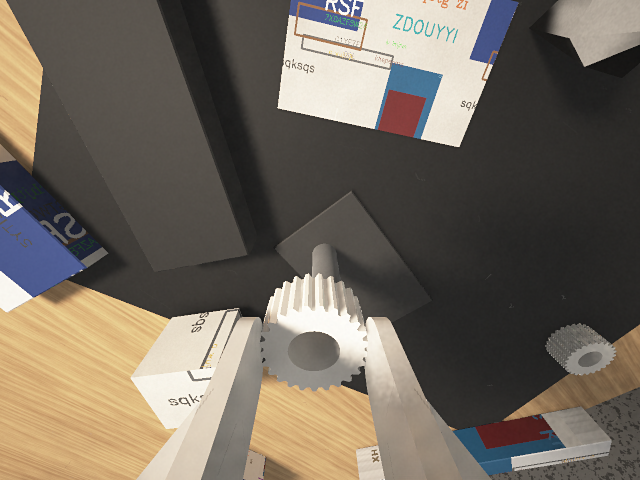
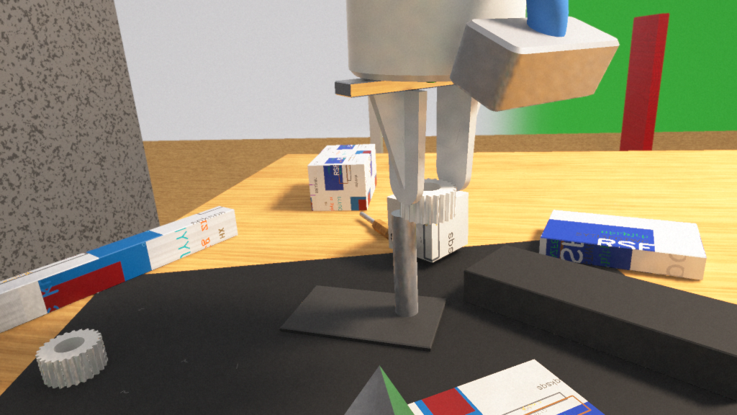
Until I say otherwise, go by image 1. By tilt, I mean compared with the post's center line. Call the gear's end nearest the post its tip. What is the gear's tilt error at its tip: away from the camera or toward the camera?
The tip is off by 3.1° away from the camera.

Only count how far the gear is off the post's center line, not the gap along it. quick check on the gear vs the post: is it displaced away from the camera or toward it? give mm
toward the camera, 14 mm

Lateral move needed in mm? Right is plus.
5 mm

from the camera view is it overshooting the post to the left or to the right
to the left
